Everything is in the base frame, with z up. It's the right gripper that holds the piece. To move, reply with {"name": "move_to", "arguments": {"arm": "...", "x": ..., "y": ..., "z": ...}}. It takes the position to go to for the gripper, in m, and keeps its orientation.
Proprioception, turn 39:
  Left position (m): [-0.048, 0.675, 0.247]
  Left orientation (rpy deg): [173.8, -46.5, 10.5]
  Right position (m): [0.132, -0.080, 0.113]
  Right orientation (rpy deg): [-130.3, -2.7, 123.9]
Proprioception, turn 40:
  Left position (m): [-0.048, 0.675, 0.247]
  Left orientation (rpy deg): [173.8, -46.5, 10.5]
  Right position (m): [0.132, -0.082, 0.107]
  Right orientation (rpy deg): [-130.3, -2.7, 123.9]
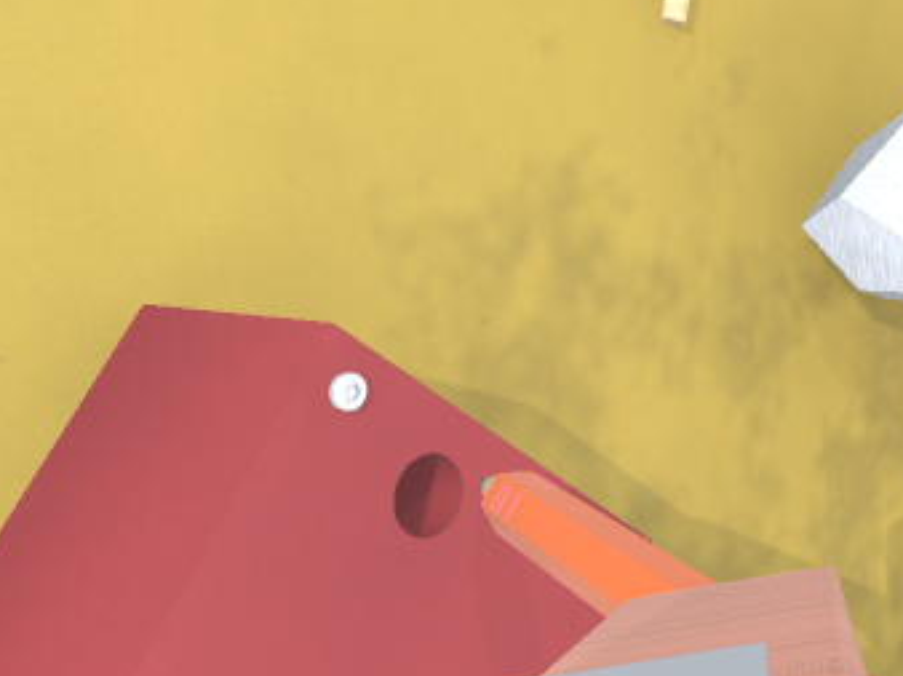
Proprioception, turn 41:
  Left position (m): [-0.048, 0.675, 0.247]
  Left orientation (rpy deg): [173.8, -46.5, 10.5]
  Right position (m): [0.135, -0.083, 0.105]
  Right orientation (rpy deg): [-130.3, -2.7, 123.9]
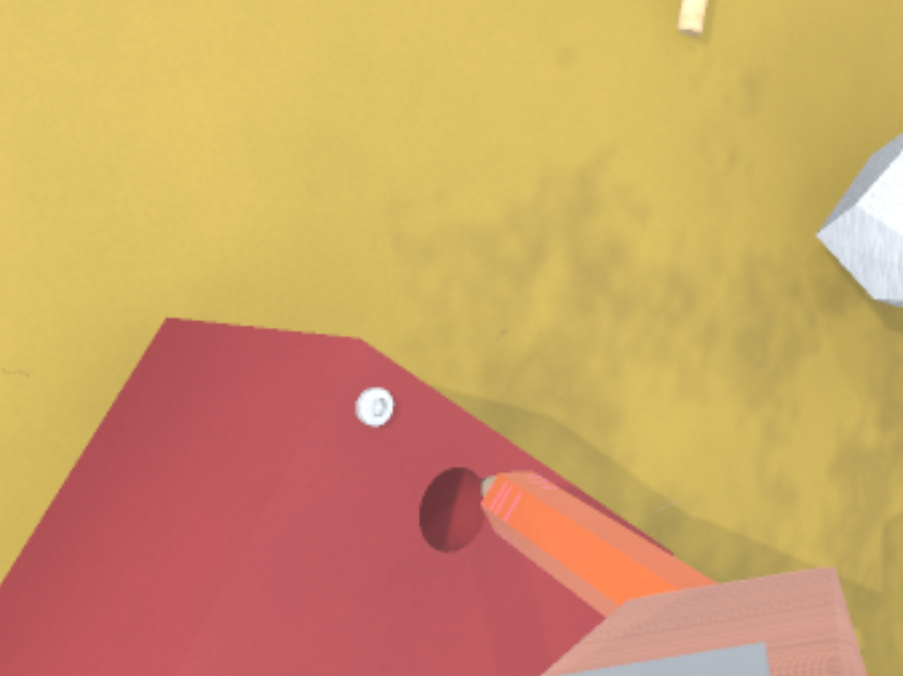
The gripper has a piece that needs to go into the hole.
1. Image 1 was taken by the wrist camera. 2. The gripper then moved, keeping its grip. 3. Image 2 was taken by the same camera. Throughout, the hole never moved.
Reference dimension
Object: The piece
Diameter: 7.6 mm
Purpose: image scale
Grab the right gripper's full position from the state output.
[0.135, -0.083, 0.105]
